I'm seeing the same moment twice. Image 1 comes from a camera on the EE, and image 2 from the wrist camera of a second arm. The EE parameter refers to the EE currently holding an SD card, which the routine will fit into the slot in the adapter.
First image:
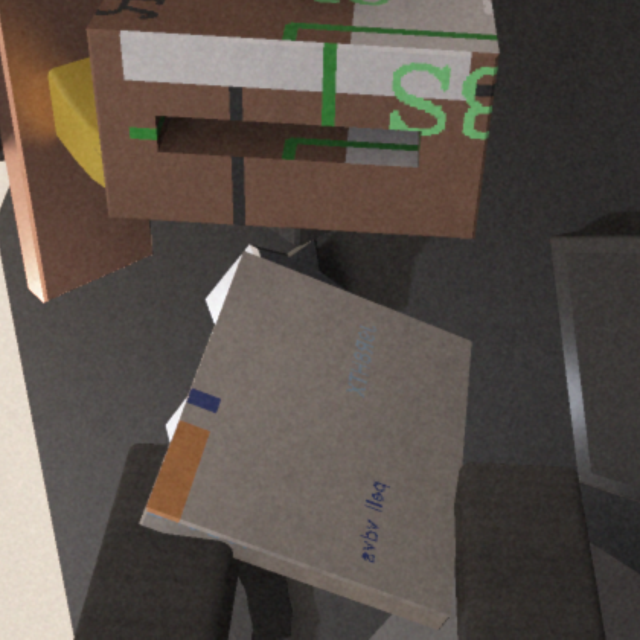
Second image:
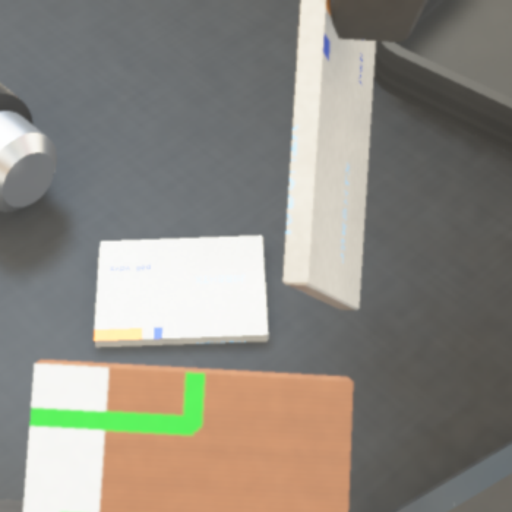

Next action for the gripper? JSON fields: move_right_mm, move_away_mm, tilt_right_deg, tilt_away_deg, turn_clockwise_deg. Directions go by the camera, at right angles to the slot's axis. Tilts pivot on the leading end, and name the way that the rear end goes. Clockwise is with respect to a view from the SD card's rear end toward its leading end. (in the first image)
{"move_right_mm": -8.4, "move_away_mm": -11.2, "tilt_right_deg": 5, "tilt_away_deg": -1, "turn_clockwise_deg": -19}

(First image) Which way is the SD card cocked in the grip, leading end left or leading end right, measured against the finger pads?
right

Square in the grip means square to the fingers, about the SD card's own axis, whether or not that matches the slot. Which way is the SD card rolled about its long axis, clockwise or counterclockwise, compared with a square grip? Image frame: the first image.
clockwise
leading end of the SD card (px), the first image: [355, 302]
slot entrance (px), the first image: [288, 141]
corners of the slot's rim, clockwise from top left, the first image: [154, 115], [421, 131], [418, 167], [157, 152]
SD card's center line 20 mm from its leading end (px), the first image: [322, 453]
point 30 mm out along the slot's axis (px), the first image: [251, 339]
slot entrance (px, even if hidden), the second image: [193, 391]
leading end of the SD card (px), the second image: [325, 298]
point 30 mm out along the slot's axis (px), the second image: [212, 52]
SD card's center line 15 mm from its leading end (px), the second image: [335, 139]
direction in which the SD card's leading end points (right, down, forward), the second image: [-0.07, 1.00, -0.03]
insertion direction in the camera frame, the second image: [-0.05, 0.99, -0.12]
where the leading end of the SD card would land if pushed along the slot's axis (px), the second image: [321, 405]
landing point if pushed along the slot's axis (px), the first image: [359, 244]

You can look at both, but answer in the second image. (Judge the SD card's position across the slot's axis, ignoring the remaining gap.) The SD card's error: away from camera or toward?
Away from the camera.

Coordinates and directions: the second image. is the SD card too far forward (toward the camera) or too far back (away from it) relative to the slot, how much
too far back, 8.3 mm
